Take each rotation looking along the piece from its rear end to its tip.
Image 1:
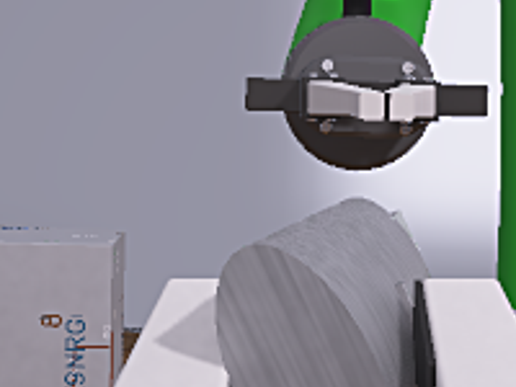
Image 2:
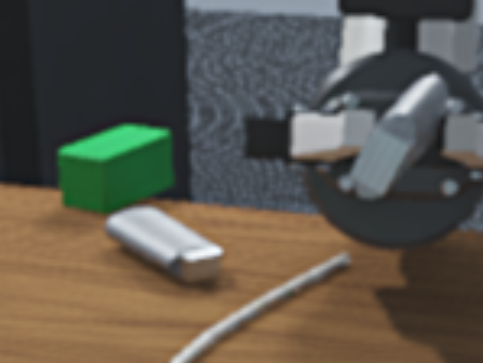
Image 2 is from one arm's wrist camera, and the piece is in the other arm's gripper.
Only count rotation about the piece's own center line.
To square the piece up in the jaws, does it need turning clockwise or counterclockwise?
clockwise
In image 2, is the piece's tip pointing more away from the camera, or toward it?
toward
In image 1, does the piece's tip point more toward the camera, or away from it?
away
